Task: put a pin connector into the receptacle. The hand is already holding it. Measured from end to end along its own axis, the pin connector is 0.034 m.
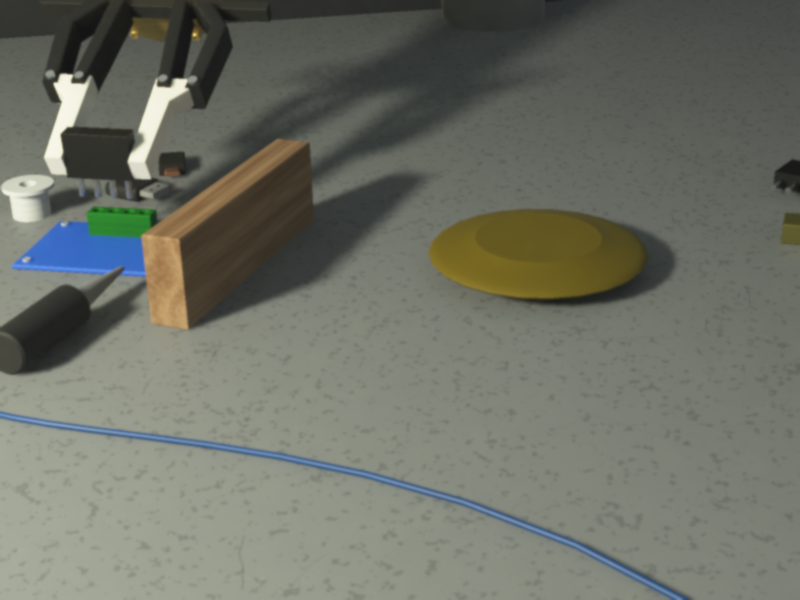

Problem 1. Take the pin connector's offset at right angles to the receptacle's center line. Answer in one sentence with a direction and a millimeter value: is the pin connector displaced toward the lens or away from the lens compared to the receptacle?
It is displaced 7 mm toward the lens.
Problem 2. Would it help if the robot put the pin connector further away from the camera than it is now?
Yes
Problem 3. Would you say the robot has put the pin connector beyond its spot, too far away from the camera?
No
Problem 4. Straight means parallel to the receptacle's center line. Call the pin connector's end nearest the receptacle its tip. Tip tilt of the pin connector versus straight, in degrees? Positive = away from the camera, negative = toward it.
+5.1°
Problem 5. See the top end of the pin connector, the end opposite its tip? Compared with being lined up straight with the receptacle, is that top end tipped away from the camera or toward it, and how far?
Toward the camera, 5.1 degrees.
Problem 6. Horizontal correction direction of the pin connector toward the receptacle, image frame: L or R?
R
